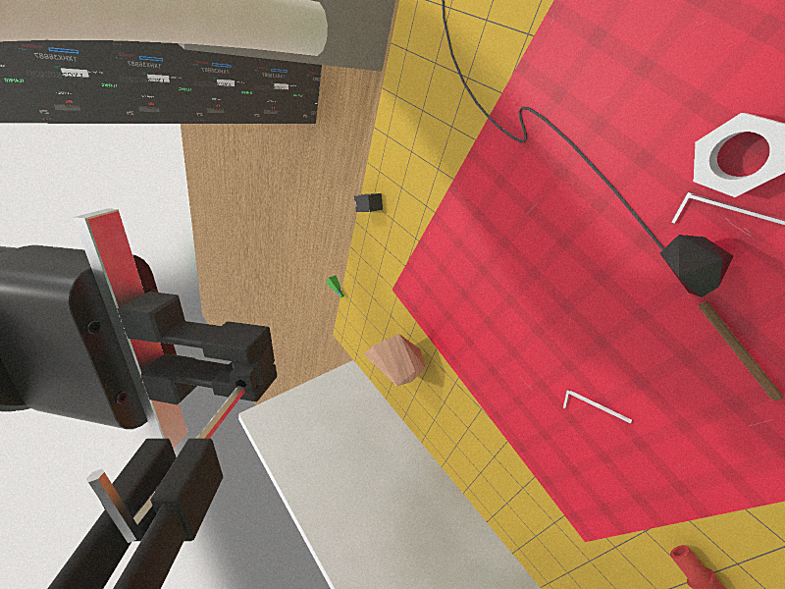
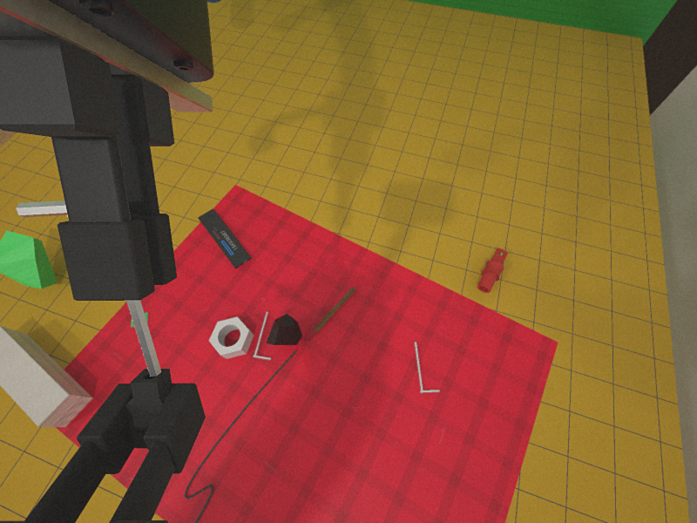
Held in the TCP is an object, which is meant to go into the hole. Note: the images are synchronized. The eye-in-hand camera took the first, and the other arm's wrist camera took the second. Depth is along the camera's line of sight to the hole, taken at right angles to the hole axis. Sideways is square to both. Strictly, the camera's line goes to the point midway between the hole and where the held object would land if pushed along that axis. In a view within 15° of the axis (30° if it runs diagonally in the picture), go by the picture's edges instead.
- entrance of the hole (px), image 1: [241, 384]
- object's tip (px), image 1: [240, 389]
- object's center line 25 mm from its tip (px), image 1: [200, 441]
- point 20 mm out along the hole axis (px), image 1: [218, 425]
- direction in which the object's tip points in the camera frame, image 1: [0.14, -0.41, 0.90]
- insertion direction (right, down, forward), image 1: [0.00, -0.44, 0.90]
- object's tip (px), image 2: [155, 373]
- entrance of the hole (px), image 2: [150, 375]
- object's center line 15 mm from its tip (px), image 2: [143, 332]
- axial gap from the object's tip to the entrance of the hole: 1 mm
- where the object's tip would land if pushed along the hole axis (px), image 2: [155, 375]
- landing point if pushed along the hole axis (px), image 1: [241, 388]

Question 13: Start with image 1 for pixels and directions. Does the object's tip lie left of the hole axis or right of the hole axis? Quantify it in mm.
1 mm right

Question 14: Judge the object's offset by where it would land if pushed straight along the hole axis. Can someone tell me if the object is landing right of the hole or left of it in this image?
It's landing right of it.

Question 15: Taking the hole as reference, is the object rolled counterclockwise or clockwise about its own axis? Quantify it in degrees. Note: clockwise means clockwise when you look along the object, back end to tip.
Unclear from this view: somewhere between 4 degrees clockwise and 27 degrees counterclockwise. A closer look or another angle would help.

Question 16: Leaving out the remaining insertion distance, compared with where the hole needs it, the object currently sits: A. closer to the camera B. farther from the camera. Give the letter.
B

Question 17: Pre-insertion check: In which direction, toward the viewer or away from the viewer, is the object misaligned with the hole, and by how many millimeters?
Away from the viewer, 1 mm

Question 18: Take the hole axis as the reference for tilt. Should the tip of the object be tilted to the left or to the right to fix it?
The tip should be tilted to the left.

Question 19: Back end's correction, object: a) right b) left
a
